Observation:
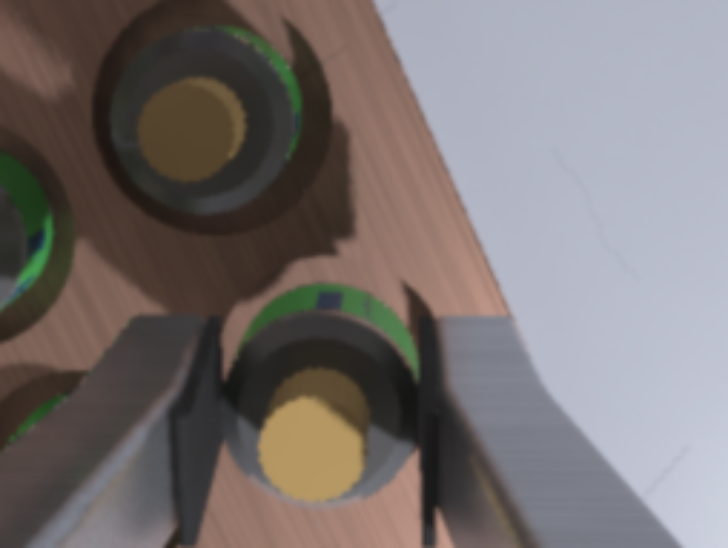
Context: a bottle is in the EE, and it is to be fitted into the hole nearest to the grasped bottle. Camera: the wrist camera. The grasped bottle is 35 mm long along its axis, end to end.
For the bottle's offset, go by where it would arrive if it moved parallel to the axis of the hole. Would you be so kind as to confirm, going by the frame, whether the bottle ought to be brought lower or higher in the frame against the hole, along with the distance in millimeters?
Lower, 4 mm
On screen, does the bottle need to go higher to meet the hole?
No
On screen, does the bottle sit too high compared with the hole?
Yes
